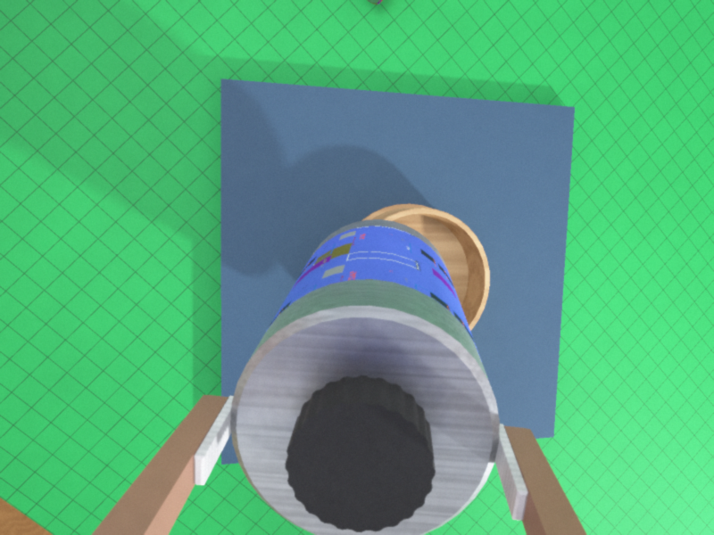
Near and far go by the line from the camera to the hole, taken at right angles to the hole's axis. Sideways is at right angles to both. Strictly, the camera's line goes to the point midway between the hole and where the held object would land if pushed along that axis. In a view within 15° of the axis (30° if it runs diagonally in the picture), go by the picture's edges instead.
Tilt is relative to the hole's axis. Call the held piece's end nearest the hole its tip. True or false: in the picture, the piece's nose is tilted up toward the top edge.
True
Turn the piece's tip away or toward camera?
toward
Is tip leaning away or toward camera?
away
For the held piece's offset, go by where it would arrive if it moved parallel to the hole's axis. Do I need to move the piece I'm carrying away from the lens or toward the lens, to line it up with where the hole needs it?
I need to move it away from the lens.
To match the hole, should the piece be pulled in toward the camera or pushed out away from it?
Pushed out
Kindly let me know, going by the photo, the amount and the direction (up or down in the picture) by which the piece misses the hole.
Down, 11 mm
